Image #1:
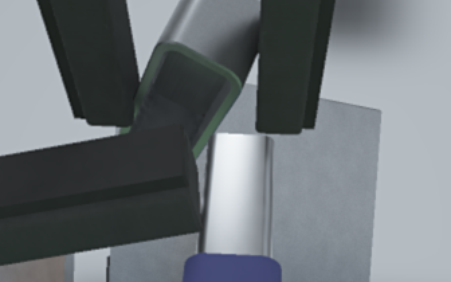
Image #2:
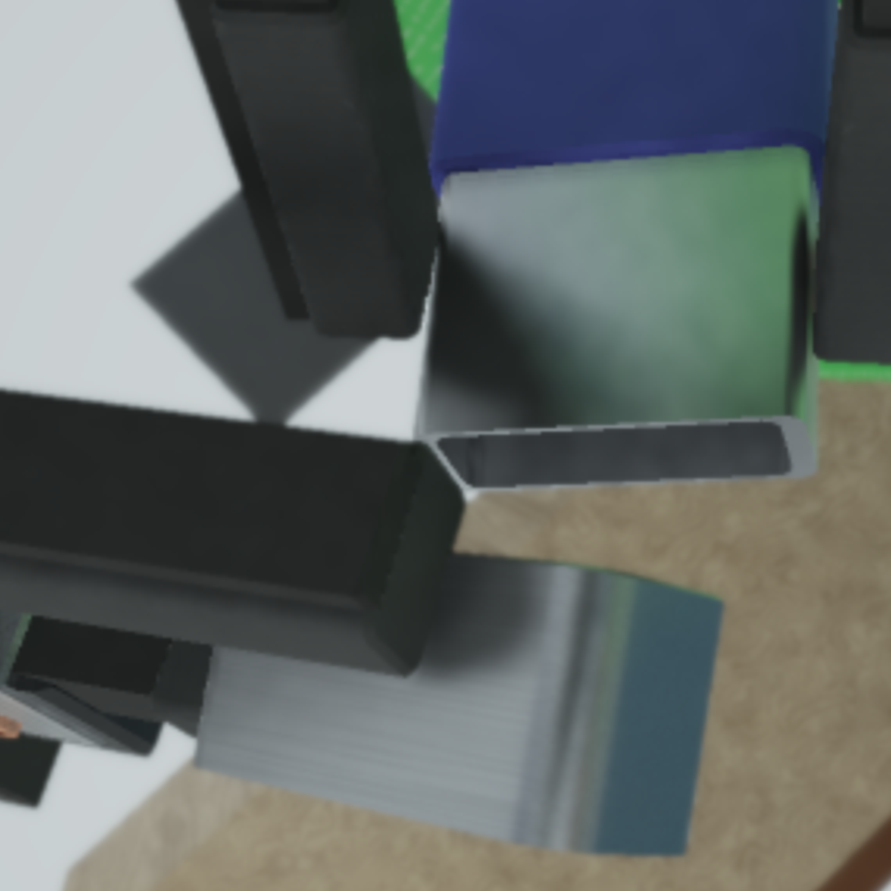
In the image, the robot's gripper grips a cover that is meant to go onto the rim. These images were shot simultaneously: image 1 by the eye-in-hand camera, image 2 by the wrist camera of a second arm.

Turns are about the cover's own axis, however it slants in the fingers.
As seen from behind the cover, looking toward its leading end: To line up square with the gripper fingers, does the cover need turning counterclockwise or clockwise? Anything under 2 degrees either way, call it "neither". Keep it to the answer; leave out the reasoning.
clockwise

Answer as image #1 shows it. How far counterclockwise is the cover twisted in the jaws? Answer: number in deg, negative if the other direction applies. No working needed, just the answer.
-21

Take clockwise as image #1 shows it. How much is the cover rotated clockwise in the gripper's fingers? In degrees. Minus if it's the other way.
21
